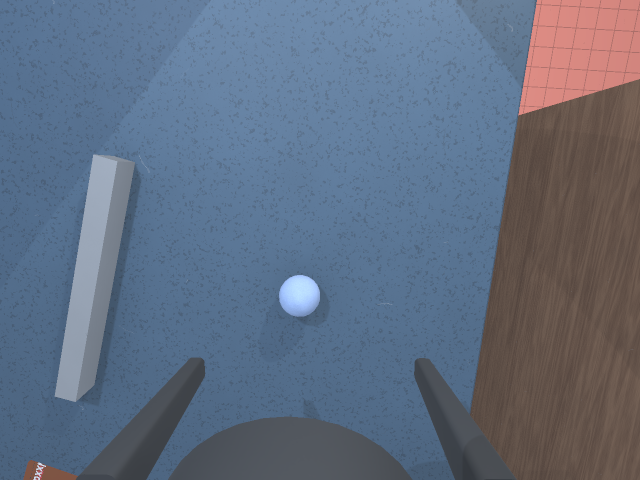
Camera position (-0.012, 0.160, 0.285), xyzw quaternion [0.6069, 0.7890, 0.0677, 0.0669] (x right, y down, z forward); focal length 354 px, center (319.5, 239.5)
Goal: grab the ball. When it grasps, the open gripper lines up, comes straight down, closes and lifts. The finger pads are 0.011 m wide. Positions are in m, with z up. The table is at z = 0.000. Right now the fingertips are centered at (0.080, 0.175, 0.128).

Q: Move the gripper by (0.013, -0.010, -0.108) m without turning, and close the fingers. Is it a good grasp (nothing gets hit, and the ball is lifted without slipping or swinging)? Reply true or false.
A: true

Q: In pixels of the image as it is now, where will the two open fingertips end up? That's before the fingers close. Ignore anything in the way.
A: (236, 305) and (364, 305)

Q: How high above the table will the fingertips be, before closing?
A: 0.020 m

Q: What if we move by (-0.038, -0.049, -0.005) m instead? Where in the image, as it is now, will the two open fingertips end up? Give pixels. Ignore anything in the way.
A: (123, 267) and (336, 266)

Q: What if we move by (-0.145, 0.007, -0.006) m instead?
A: (291, 66) and (532, 62)

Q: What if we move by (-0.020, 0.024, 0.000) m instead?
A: (262, 342) and (476, 342)
